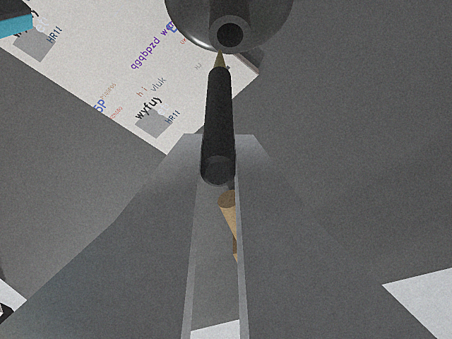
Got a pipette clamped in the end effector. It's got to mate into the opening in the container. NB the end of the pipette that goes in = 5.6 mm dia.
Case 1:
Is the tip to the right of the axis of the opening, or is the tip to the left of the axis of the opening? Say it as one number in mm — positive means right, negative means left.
-3.9

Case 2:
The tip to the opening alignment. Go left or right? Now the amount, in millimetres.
3.9 mm right

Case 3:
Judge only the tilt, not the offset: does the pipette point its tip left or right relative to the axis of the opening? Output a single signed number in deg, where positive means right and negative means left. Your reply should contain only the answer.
0

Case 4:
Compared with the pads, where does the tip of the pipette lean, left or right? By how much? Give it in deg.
0 degrees

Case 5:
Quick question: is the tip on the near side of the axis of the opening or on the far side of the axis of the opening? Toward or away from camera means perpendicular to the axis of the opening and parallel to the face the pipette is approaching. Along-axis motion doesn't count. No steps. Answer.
near side

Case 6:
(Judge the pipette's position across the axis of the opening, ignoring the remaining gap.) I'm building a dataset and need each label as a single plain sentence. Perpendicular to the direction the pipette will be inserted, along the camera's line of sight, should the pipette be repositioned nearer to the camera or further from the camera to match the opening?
It should be repositioned further from the camera.

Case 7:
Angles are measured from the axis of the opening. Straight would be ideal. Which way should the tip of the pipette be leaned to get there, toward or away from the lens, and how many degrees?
Toward the lens, 15°

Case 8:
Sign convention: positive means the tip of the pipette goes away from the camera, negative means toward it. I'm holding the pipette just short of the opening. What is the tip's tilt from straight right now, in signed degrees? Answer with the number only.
15
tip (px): (220, 50)
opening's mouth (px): (230, 35)
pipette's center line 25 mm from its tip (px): (219, 70)
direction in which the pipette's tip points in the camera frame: [-0.01, -0.46, 0.89]
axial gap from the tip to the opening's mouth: 13.6 mm
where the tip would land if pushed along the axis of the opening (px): (220, 33)
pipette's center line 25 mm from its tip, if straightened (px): (219, 88)
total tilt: 15 degrees
